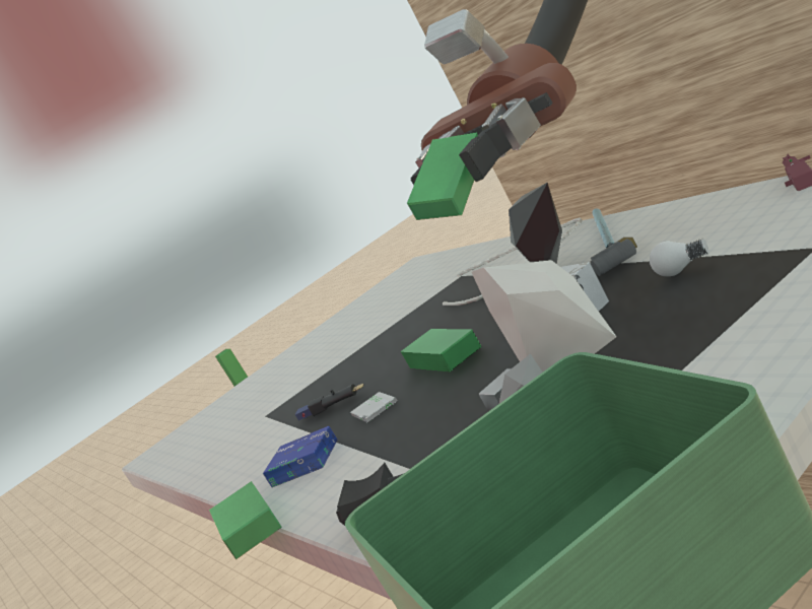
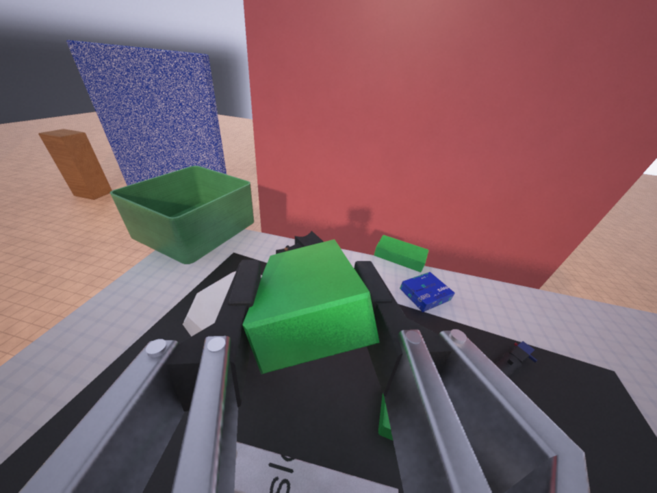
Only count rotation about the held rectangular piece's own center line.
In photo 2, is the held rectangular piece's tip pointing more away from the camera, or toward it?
Away
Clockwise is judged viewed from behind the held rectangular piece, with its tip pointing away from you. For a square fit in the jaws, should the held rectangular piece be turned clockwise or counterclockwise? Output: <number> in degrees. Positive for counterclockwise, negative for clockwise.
-16
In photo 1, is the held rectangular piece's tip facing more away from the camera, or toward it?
Toward
